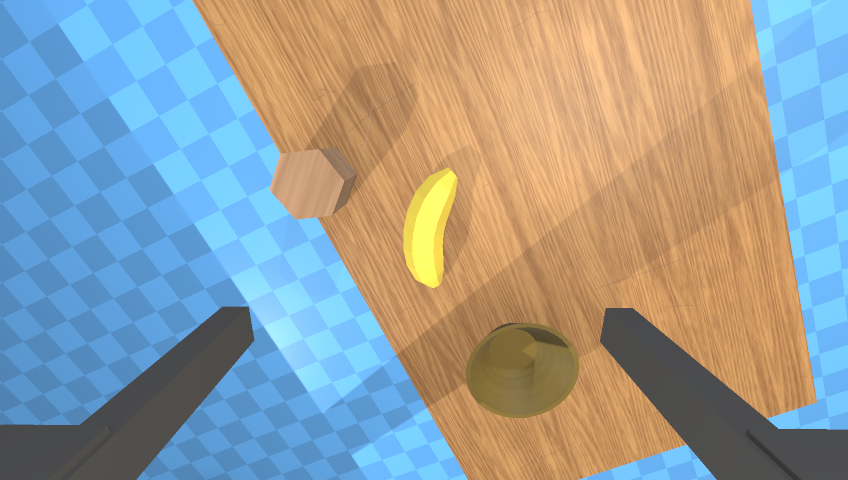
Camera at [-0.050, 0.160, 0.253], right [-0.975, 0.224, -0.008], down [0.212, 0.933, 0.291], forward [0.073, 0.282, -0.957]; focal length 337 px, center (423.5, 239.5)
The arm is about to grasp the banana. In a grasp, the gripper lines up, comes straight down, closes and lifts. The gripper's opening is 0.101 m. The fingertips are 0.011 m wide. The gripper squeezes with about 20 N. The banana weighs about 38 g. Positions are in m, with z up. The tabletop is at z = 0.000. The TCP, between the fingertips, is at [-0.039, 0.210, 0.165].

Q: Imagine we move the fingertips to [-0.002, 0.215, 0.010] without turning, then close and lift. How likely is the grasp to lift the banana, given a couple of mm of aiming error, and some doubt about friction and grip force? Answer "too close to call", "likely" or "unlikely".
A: too close to call

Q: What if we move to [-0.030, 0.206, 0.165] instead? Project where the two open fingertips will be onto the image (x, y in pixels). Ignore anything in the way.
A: [224, 315] and [570, 316]

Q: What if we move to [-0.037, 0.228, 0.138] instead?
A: [302, 325] and [563, 326]

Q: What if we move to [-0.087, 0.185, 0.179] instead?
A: [389, 216] and [846, 216]

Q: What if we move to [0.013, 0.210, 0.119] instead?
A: [196, 288] and [427, 288]

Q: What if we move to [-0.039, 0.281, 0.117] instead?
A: [355, 395] and [562, 396]

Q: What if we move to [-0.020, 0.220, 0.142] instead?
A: [247, 320] and [518, 321]

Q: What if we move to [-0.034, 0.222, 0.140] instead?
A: [288, 317] and [557, 318]

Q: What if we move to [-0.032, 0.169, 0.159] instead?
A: [191, 185] and [554, 185]
